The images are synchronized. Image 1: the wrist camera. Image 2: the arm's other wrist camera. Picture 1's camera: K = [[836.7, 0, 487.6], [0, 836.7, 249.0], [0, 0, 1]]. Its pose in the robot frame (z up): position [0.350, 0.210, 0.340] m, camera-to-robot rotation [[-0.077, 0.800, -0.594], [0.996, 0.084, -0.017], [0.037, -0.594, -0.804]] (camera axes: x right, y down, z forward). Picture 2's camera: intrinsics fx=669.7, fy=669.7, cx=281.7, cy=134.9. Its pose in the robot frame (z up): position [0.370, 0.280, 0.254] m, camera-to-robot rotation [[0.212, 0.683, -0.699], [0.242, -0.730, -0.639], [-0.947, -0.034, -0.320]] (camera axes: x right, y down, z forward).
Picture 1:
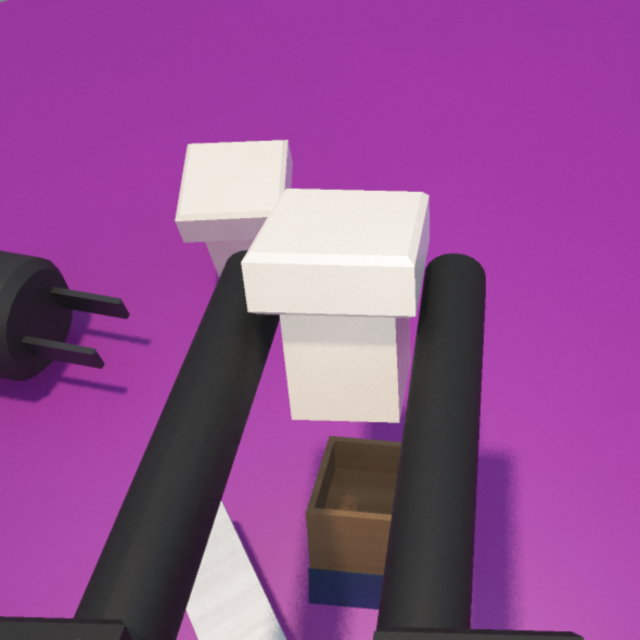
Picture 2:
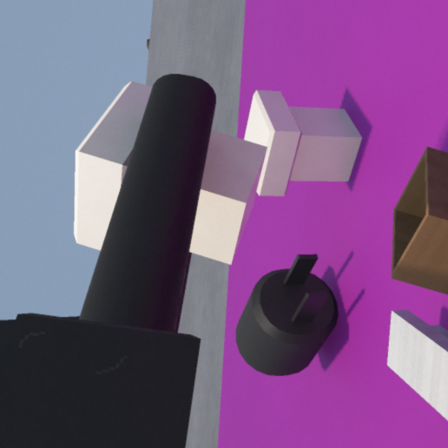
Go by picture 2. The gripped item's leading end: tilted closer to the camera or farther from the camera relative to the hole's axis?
closer

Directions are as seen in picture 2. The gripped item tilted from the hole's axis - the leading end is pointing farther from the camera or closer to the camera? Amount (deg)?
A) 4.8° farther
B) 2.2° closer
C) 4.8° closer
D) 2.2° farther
C

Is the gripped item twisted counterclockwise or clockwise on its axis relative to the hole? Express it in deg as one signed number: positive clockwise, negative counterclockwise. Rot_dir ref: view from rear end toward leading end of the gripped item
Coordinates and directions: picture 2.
-1.9

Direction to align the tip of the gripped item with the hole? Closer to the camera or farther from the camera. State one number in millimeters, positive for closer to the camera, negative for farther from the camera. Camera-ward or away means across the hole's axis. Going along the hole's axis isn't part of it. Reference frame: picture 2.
-7.5

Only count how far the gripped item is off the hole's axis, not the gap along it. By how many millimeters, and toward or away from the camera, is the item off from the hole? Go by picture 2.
7.5 mm toward the camera.

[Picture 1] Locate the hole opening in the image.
[368, 476]

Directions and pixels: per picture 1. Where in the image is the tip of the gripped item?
[354, 387]

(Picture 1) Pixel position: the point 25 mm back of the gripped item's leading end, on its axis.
[344, 250]

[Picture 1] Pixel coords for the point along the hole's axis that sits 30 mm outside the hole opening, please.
[366, 354]

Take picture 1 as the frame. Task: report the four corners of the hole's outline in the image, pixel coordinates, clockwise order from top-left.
[334, 440], [418, 448], [406, 516], [314, 507]

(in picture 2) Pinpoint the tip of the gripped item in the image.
[249, 205]

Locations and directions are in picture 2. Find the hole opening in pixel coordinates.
[409, 211]

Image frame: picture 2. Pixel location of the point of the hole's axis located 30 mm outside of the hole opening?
[267, 170]

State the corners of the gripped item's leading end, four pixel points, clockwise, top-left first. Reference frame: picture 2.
[267, 146], [252, 206], [231, 264], [246, 203]

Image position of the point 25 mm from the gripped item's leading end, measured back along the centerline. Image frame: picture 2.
[124, 166]

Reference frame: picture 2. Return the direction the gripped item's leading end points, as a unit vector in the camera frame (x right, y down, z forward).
[0.96, 0.29, -0.04]

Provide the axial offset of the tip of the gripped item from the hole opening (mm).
31.6 mm

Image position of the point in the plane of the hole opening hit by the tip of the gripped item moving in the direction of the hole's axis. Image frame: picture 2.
[409, 251]

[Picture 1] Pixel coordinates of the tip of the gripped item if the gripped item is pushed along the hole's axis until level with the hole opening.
[358, 521]
